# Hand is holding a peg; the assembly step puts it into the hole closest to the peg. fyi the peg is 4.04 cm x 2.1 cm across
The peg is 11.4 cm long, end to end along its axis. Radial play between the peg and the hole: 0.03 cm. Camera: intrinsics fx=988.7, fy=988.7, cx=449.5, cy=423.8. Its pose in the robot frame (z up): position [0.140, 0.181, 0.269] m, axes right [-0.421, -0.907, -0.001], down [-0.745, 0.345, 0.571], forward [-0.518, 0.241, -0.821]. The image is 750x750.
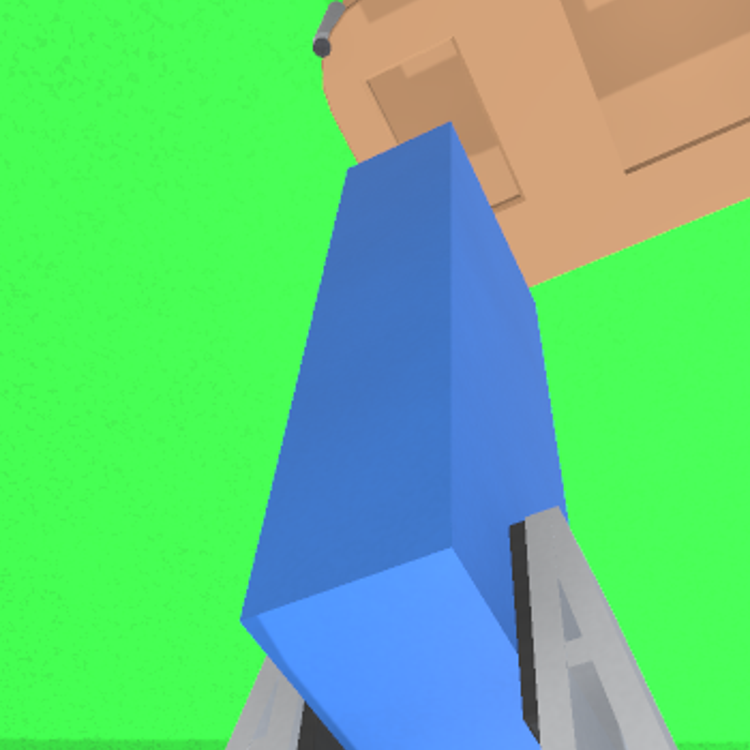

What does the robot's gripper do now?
It's lined up and straight, so guide it straight in.

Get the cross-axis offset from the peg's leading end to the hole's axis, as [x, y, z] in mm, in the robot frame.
[0.1, 0.1, 0.0]

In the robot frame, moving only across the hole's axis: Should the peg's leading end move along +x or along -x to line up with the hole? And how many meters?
+x, 0.0001 m

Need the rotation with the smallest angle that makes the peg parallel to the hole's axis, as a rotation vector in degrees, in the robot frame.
[0, 0, 0]

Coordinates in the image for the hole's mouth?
[446, 142]

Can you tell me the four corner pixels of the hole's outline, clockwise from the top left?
[365, 82], [451, 40], [521, 198], [441, 232]

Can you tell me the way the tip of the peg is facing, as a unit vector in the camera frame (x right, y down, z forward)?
[0.00, -0.57, 0.82]

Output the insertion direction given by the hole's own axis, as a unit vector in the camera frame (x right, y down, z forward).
[0.00, -0.57, 0.82]

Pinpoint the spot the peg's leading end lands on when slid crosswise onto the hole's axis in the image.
[444, 238]

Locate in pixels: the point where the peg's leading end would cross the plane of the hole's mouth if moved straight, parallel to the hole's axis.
[446, 142]

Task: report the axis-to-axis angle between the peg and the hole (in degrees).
0°
